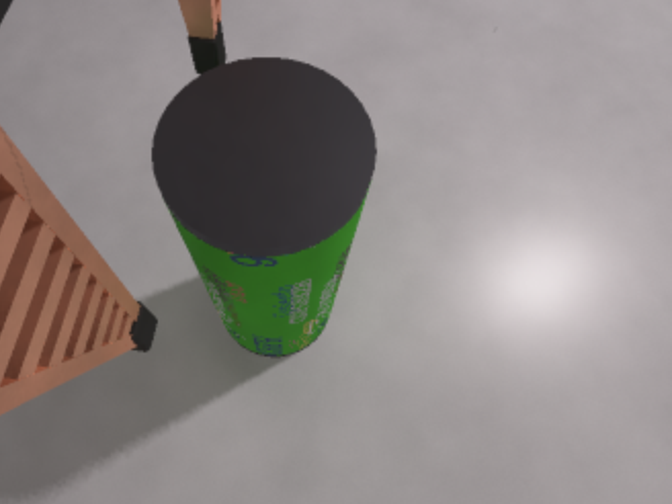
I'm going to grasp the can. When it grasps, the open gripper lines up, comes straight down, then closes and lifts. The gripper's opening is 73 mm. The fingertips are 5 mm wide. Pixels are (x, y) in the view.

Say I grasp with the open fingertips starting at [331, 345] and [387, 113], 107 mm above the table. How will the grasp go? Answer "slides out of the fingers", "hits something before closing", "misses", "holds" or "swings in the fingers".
slides out of the fingers
